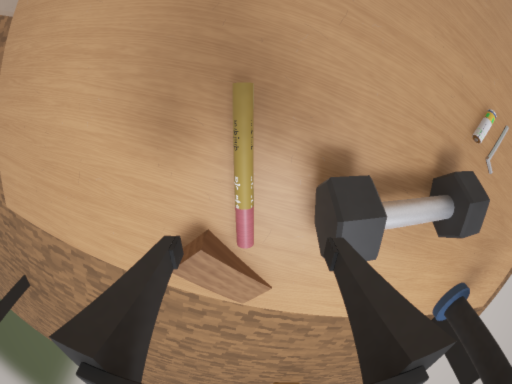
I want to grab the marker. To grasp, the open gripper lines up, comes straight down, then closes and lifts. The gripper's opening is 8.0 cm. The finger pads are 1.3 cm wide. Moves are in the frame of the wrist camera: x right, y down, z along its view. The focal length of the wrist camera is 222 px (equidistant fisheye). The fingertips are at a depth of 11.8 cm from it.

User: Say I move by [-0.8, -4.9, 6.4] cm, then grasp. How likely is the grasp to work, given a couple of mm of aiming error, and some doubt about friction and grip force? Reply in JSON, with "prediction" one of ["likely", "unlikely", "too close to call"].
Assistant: {"prediction": "likely"}

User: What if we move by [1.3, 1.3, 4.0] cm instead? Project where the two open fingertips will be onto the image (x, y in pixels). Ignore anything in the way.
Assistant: [216, 250] and [323, 250]

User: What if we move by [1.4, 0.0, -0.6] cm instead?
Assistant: [203, 248] and [351, 247]
